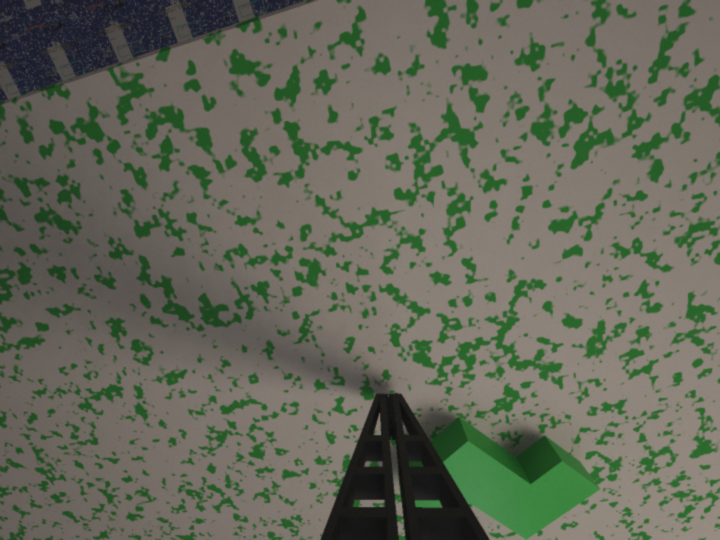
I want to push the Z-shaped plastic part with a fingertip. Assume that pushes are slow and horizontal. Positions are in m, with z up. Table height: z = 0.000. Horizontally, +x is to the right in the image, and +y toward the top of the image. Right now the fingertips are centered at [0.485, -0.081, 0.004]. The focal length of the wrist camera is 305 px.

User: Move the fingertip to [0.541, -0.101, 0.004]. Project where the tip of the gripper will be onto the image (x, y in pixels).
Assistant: [500, 433]

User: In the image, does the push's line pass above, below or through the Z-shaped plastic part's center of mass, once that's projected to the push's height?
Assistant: Above it

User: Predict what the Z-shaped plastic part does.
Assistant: It slides, and turns clockwise by about 15° (seen from above).
